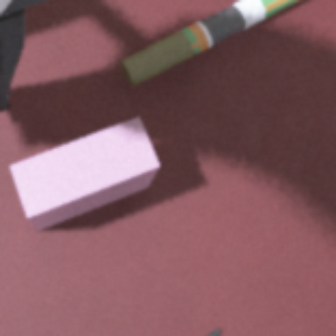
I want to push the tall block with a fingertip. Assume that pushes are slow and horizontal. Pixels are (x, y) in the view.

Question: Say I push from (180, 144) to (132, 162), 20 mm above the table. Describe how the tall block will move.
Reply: It slides along with almost no turn.
